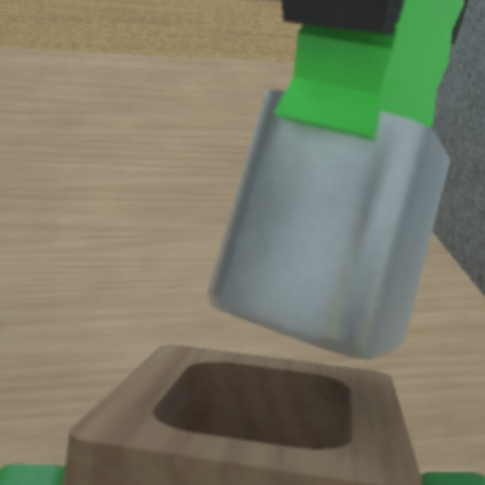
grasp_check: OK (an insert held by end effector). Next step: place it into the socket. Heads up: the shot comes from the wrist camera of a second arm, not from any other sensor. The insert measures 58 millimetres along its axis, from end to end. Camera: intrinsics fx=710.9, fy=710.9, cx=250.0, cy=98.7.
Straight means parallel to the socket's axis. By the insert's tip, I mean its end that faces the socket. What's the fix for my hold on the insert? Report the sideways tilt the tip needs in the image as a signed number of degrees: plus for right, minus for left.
11°
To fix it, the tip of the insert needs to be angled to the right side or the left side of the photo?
It needs to be angled to the right side.
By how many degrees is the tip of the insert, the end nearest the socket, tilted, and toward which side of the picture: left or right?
11° to the left
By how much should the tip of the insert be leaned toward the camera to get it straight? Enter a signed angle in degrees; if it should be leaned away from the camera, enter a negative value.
-4°
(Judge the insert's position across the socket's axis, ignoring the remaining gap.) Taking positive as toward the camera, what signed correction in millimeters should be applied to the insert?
+2.7 mm
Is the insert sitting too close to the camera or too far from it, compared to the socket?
Too far
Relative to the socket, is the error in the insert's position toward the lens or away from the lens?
Away from the lens
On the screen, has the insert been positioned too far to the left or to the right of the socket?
It has been positioned too far to the right.
